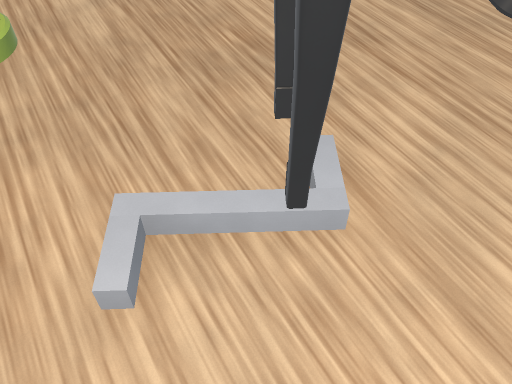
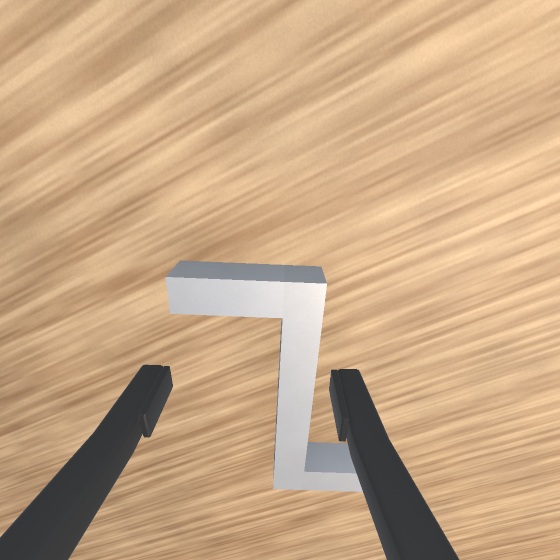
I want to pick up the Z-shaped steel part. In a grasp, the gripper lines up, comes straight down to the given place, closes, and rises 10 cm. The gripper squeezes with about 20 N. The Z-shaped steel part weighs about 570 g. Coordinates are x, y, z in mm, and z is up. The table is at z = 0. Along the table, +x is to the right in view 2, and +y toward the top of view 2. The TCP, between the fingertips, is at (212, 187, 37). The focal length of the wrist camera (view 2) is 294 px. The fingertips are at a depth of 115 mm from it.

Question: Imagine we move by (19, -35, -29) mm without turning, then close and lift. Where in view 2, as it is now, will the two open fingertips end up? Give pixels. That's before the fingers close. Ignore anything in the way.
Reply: (236, 388) and (352, 390)

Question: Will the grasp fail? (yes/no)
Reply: no

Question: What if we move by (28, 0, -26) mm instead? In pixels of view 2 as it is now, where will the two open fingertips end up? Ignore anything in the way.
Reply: (250, 336) and (381, 339)

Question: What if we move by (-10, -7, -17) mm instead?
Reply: (166, 361) and (301, 364)
